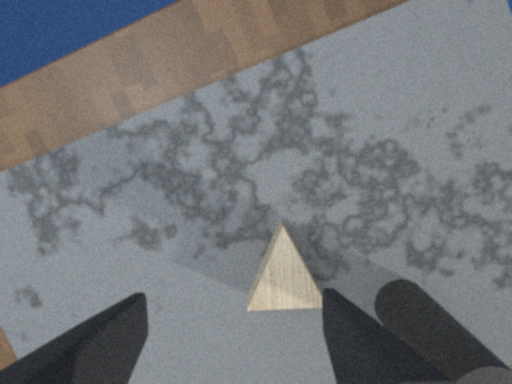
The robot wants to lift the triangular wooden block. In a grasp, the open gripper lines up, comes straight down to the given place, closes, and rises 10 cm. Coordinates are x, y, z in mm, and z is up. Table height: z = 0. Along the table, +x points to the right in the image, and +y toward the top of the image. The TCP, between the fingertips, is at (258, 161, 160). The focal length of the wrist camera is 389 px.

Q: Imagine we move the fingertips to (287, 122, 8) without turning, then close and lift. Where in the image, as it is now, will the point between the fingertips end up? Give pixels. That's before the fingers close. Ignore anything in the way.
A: (284, 272)

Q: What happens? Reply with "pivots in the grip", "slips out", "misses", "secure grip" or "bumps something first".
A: secure grip

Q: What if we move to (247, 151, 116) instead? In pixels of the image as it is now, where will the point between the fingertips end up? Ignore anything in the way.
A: (215, 292)

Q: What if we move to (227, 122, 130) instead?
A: (170, 364)
